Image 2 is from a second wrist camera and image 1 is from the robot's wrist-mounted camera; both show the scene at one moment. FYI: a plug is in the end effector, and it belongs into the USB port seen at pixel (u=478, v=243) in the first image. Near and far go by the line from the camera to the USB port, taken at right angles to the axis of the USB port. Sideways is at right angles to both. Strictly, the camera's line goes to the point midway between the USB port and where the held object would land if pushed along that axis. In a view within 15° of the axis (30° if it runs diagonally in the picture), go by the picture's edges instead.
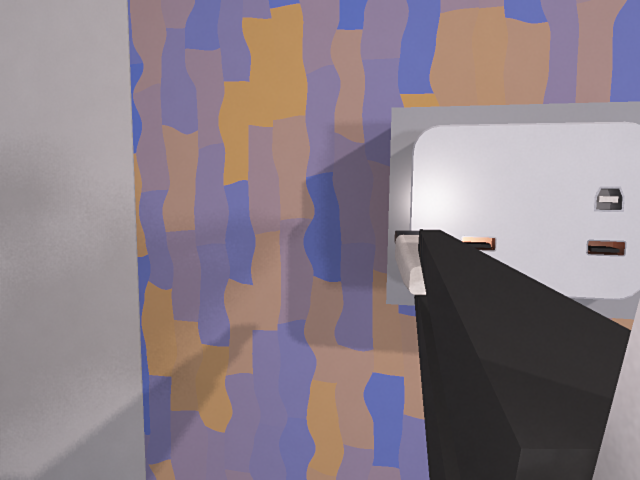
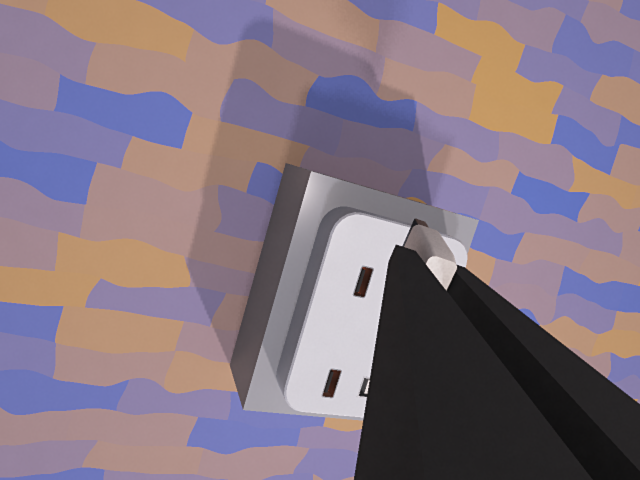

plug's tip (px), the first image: [410, 236]
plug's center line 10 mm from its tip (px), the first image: [415, 246]
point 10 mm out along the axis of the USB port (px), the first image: [481, 246]
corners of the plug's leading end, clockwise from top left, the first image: [394, 230], [427, 230], [426, 241], [394, 241]
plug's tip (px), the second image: [413, 234]
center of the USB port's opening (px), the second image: [363, 282]
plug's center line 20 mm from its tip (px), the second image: [423, 255]
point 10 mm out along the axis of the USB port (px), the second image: [373, 289]
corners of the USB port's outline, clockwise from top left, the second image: [362, 266], [373, 268], [364, 297], [353, 295]
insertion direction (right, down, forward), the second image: [-0.32, -0.23, 0.92]
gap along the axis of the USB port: 19.8 mm
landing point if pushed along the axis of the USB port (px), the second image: [389, 223]
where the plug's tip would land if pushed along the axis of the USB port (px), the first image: [412, 232]
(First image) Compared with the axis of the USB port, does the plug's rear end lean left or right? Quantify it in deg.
12 deg right
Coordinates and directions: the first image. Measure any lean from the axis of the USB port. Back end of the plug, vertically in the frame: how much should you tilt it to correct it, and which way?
16°, up
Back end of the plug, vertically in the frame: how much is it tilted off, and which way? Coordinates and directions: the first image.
16°, down
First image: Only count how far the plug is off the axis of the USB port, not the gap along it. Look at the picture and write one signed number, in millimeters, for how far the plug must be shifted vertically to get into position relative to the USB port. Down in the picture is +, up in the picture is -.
+4.0 mm
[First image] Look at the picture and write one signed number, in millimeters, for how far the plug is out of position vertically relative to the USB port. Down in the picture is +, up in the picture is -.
-4.0 mm
